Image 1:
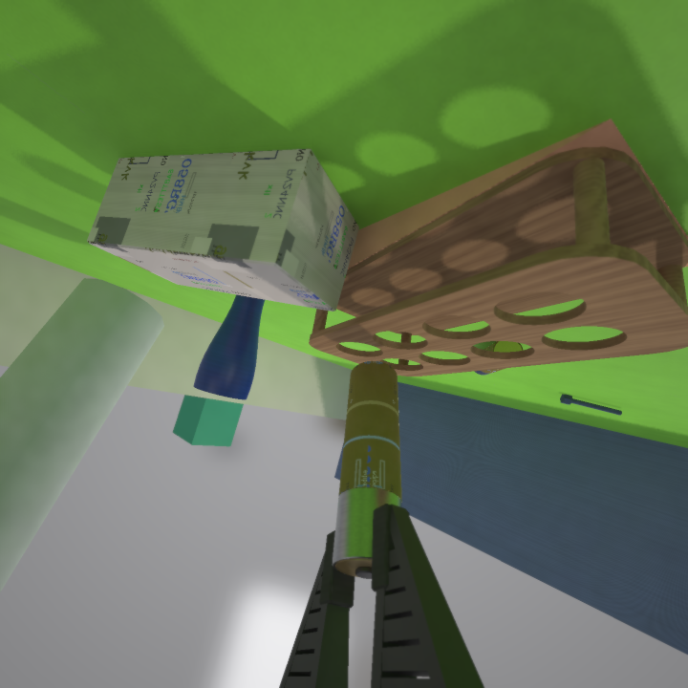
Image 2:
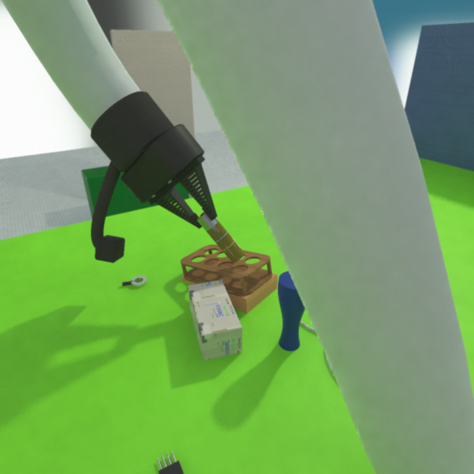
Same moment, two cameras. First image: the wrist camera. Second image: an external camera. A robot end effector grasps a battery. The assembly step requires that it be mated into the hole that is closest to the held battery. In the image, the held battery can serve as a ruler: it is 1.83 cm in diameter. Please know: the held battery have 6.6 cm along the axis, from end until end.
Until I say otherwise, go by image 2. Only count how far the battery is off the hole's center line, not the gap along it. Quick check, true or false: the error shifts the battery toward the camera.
False
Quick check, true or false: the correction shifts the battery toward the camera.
True
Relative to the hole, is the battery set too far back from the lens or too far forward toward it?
Too far back from the lens, 7.1 mm.
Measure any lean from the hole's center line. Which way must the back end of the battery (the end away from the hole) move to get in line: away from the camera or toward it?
Toward it
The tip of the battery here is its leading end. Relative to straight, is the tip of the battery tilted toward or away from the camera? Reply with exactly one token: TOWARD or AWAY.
TOWARD
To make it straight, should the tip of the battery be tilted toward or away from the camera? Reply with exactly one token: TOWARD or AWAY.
AWAY
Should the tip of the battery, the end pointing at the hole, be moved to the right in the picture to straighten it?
No
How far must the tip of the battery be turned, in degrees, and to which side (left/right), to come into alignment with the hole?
29 degrees, left
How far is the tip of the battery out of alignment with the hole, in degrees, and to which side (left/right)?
29 degrees, right
